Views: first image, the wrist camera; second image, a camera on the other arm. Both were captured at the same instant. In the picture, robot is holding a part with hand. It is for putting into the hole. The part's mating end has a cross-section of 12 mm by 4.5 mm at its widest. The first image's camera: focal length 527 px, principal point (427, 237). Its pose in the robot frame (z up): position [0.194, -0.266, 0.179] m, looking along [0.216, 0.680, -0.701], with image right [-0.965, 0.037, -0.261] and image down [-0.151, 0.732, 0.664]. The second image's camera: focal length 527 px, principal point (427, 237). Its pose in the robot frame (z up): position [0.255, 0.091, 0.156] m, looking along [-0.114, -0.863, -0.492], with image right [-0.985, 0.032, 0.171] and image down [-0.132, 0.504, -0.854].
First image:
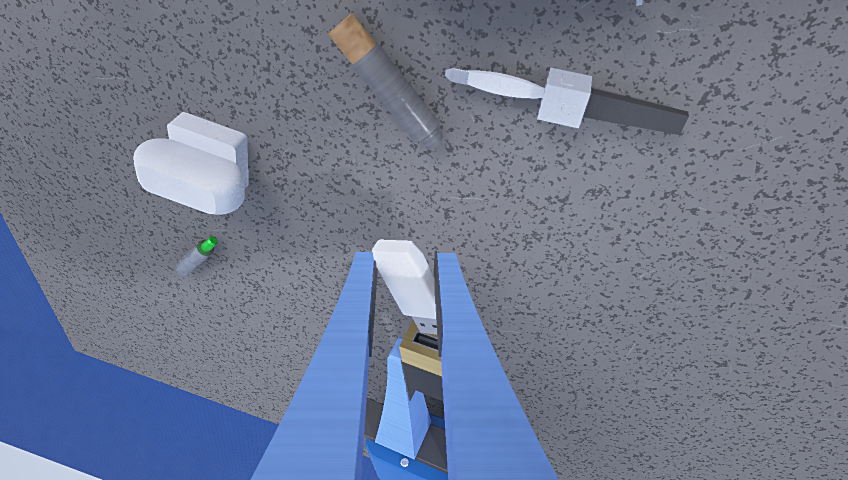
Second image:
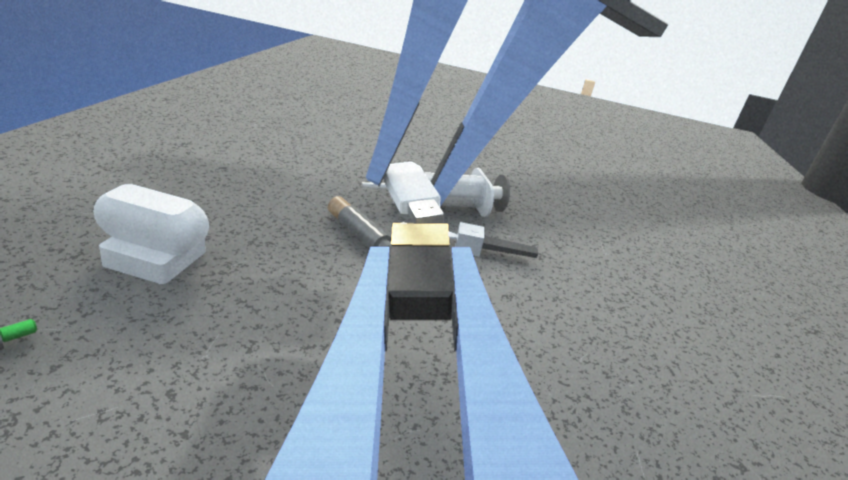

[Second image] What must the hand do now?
Tilt the part's back end 17 deg right, pivoting on its tip. Shift the part 3.9 mm left. Then slide it straight in.
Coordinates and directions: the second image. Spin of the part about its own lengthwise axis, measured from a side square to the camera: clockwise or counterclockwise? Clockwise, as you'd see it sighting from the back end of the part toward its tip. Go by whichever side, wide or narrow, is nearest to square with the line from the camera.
Counterclockwise
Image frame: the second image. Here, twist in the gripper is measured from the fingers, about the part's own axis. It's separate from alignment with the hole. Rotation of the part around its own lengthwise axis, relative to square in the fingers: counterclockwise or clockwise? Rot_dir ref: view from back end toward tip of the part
Clockwise
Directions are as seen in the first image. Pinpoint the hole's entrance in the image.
(428, 341)
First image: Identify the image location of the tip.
(435, 329)
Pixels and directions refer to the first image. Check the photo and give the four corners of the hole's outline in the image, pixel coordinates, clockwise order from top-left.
(417, 331), (444, 341), (439, 350), (412, 341)
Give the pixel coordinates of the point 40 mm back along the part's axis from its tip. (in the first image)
(398, 259)
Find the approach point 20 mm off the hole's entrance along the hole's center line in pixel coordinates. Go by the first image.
(425, 314)
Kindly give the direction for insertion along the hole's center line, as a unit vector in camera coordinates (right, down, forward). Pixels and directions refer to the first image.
[0.06, 0.66, 0.75]
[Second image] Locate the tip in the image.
(429, 220)
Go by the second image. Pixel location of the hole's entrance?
(420, 237)
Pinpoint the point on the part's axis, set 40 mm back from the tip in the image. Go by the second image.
(402, 175)
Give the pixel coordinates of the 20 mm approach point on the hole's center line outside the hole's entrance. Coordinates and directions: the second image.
(420, 209)
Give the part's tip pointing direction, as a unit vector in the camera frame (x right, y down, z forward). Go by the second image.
[0.31, 0.55, -0.77]
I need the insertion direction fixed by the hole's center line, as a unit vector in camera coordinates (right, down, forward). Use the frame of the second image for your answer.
[0.01, 0.59, -0.81]
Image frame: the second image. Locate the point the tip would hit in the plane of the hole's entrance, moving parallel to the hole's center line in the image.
(430, 237)
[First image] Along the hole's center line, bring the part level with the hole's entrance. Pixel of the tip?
(436, 345)
